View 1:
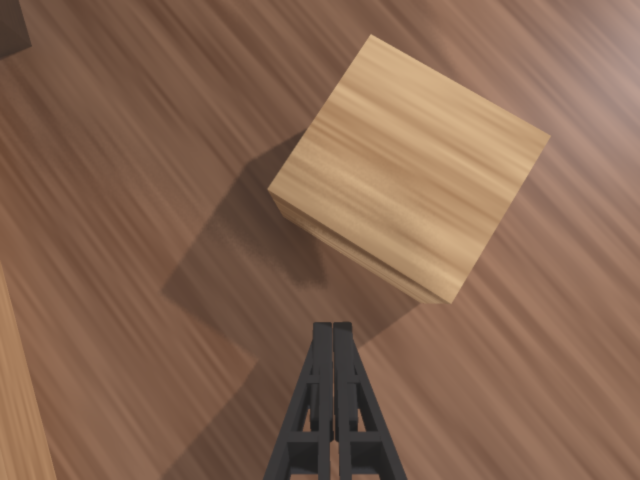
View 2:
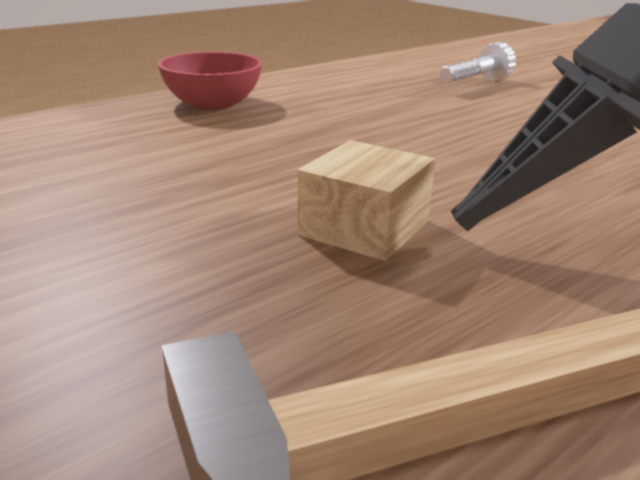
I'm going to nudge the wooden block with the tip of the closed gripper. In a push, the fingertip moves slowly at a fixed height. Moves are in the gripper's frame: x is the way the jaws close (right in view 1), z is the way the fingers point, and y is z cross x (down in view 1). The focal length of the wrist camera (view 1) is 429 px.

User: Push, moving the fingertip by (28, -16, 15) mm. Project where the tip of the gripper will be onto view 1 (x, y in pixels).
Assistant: (417, 261)

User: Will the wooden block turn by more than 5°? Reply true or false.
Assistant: true

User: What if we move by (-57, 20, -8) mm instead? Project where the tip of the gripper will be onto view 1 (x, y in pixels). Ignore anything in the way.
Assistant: (163, 394)

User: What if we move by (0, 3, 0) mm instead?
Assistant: (332, 338)

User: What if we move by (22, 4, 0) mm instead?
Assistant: (401, 341)

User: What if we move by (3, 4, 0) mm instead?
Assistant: (343, 341)
